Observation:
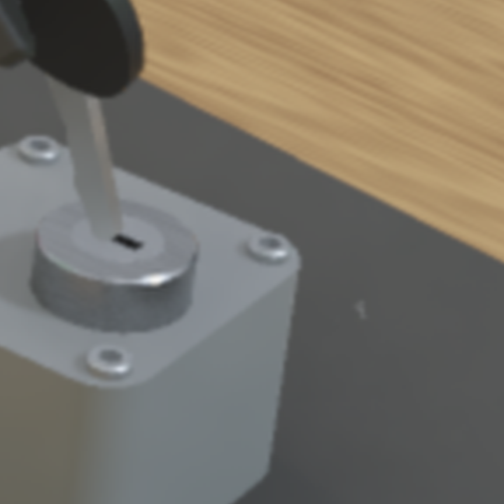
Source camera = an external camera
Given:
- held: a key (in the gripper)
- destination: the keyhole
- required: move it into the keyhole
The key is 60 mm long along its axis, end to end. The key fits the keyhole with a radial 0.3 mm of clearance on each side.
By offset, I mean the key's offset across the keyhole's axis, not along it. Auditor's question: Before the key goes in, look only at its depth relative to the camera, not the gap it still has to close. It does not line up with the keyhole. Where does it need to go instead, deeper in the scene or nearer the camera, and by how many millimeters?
Deeper in the scene, 6 mm
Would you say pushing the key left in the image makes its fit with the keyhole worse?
Yes
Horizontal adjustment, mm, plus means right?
2 mm
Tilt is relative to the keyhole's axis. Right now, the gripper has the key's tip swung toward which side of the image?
Right
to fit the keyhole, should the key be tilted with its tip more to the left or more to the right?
left
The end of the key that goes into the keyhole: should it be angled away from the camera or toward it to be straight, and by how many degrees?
Toward the camera, 20.2°
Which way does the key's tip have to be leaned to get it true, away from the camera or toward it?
Toward
